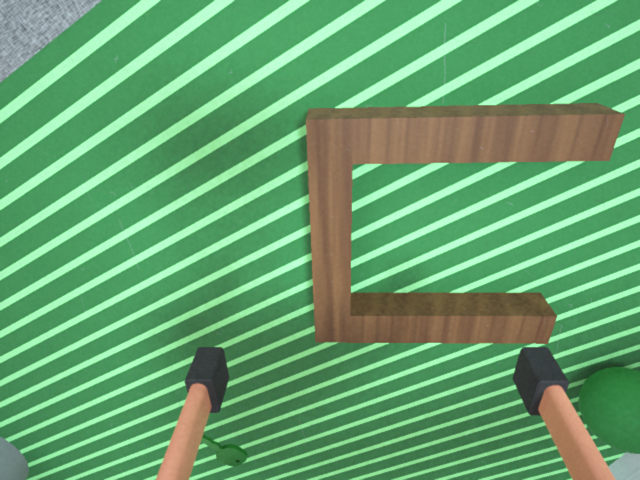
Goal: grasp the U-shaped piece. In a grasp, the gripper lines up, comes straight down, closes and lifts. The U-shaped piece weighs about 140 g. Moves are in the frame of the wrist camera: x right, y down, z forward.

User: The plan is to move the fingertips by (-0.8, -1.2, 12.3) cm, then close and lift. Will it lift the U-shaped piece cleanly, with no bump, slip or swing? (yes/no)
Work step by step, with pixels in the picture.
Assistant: Open fingertips: (257, 288) and (412, 287)
Their height above the table: 1.5 cm
Way in: clear.
The fingers overlap it by 1.0 cm from their tips.
Width at the pads: 2.3 cm
Once gripped, the pads press on it head-on.
Weight: about 140 g
Center of mass: (412, 237), 6.0 cm horizontally from the middle of where it's gripped
The pads can hold that.
Answer: yes

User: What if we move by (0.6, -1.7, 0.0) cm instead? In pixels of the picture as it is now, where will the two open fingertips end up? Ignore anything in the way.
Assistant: (244, 315) and (533, 314)

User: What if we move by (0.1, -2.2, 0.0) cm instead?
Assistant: (230, 300) and (519, 299)

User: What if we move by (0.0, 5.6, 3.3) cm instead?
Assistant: (244, 468) and (478, 471)

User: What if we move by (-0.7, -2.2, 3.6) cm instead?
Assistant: (230, 289) and (461, 288)
